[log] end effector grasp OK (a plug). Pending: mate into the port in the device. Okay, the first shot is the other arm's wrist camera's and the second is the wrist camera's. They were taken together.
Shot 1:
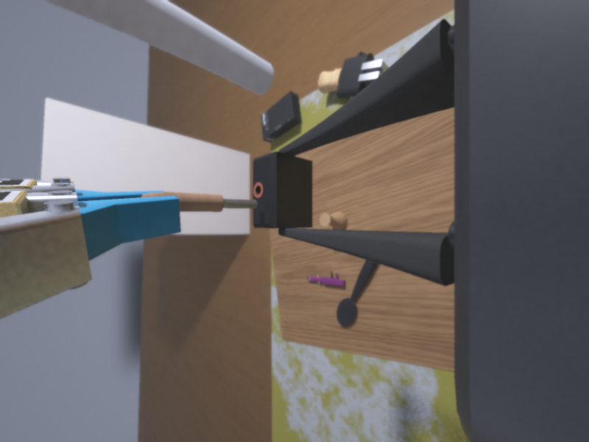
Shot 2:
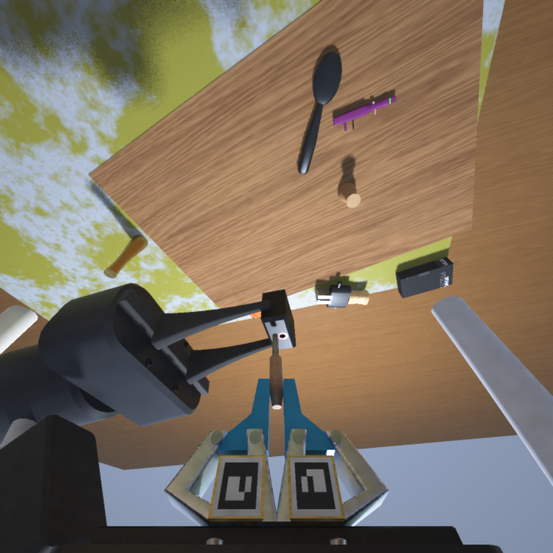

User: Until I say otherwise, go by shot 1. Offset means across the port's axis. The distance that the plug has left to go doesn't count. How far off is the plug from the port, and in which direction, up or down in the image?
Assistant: 6.8 mm down
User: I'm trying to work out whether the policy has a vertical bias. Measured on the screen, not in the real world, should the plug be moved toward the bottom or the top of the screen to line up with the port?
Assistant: Top
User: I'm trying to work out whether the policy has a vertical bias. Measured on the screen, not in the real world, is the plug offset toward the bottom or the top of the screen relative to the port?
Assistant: Bottom
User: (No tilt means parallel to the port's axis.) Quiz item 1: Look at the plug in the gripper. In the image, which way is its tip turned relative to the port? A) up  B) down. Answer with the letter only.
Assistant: A
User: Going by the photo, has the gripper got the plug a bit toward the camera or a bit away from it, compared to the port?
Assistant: A bit toward the camera, 4.4 mm.
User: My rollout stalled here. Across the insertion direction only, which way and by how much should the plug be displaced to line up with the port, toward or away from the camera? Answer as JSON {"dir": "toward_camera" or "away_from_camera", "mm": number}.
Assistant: {"dir": "away_from_camera", "mm": 4.4}
